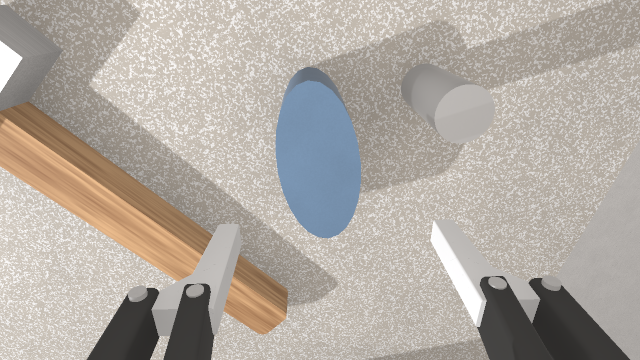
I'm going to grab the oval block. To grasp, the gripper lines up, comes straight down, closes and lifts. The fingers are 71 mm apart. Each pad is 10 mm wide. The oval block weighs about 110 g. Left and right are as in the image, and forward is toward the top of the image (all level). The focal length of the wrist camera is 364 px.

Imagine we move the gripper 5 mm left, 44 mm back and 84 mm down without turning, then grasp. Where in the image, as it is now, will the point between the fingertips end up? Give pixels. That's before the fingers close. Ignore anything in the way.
(317, 216)

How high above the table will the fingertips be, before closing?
13 mm

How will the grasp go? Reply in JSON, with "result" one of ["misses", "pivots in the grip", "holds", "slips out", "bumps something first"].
{"result": "slips out"}

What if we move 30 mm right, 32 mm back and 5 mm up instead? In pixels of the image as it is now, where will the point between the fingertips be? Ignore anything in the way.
(410, 305)

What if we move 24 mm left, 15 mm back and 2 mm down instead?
(275, 263)

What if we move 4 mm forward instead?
(337, 223)

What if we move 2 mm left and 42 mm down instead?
(325, 182)
